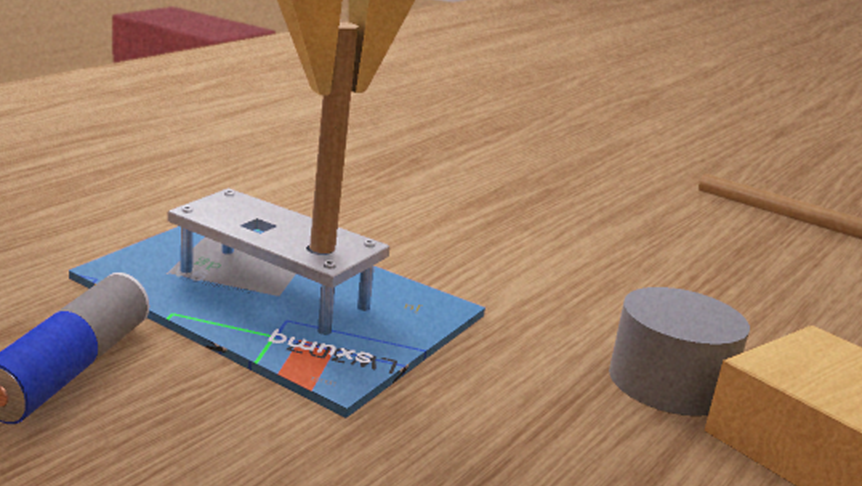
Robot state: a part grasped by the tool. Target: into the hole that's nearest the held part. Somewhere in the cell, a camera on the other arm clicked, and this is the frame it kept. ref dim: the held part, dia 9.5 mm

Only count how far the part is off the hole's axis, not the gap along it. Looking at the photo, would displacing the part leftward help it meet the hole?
Yes
